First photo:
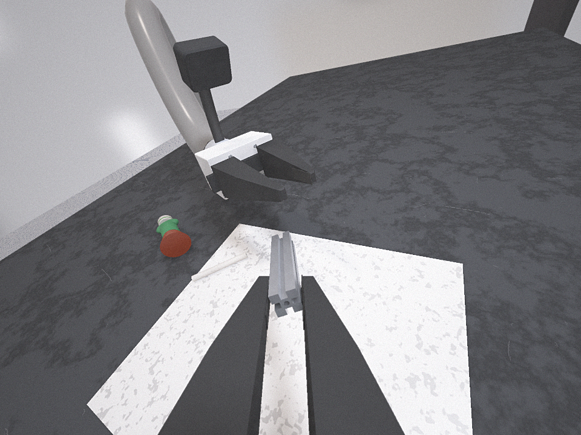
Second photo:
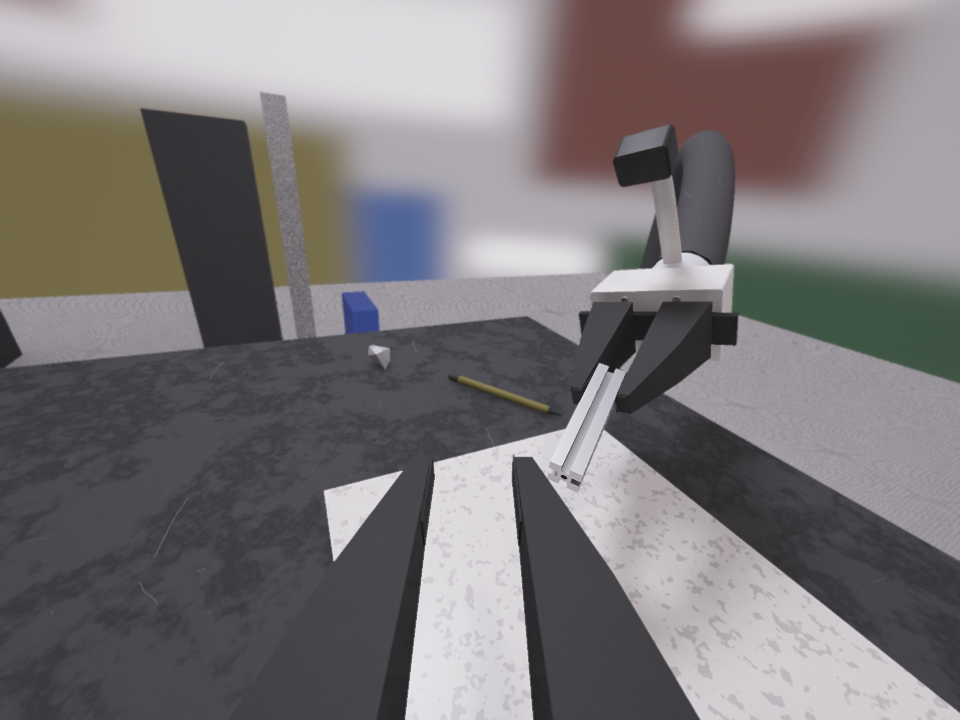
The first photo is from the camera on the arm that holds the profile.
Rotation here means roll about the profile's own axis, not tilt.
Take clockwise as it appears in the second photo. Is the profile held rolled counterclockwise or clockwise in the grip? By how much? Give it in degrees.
19° clockwise
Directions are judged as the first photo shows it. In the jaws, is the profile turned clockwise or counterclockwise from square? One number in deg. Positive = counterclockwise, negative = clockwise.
+19
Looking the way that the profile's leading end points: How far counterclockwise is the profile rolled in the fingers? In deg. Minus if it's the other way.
+19
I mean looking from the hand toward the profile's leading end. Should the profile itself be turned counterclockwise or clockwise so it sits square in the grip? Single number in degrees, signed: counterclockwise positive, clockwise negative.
-19
